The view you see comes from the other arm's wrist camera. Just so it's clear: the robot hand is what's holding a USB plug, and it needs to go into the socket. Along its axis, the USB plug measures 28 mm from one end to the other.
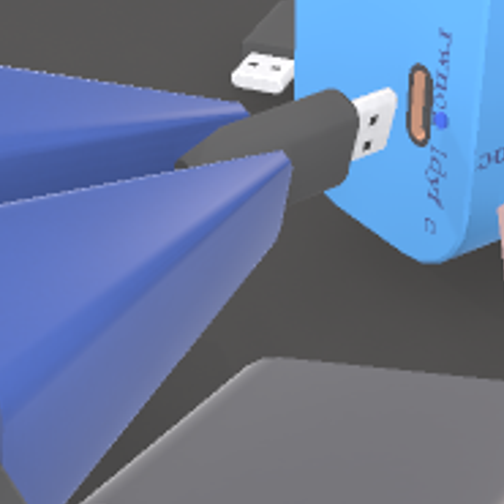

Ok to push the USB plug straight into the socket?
Not yet. Roll the USB plug 14° anticlockwise, as seen from its back end. Then slide it straight in.

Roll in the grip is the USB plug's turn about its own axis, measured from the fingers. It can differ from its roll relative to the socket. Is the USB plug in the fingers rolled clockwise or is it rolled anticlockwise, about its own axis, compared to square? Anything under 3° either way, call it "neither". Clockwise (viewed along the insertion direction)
neither

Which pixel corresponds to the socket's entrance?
(419, 105)

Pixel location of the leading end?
(386, 118)

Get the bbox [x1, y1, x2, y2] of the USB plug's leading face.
[374, 87, 398, 148]

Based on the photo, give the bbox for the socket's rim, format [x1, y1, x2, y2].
[410, 70, 429, 140]

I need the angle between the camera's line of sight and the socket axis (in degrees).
55°

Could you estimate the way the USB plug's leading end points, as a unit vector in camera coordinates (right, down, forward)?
[0.82, -0.38, 0.43]

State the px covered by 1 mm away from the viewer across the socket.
5.1

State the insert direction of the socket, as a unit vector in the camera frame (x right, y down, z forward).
[0.84, -0.36, 0.40]

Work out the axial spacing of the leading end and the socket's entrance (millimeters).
5 mm

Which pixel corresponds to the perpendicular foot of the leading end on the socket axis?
(386, 117)

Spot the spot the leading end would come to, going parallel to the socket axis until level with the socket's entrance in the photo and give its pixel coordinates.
(419, 106)
